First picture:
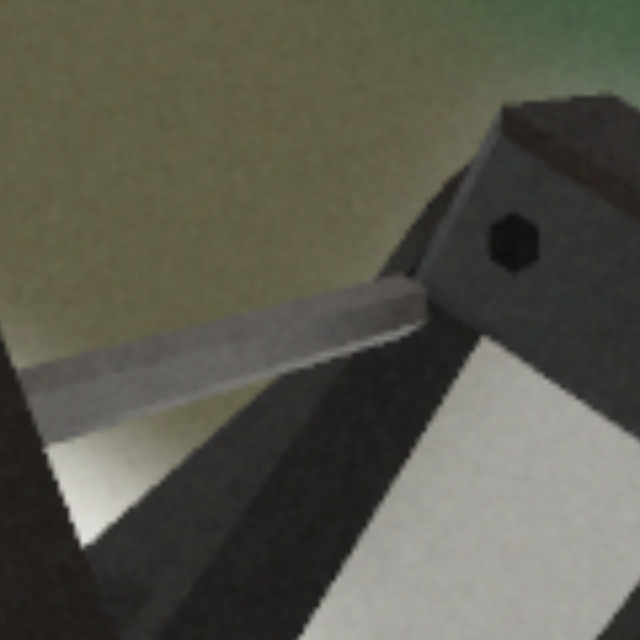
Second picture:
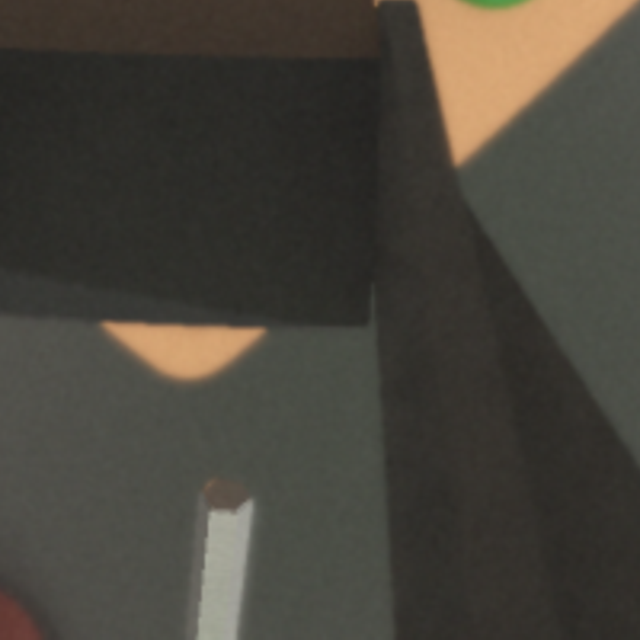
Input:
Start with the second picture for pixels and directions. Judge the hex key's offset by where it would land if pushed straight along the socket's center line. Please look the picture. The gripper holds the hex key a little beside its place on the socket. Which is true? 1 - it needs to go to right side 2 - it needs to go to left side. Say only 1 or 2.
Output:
1
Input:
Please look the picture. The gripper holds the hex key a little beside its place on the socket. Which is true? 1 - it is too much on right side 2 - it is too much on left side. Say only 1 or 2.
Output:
2
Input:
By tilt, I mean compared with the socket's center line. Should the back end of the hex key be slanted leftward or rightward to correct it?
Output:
It should be slanted rightward.
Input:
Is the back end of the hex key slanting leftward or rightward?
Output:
It slants leftward.
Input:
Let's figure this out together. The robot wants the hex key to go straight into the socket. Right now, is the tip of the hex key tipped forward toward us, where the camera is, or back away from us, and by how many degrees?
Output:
Forward toward us, 4 degrees.
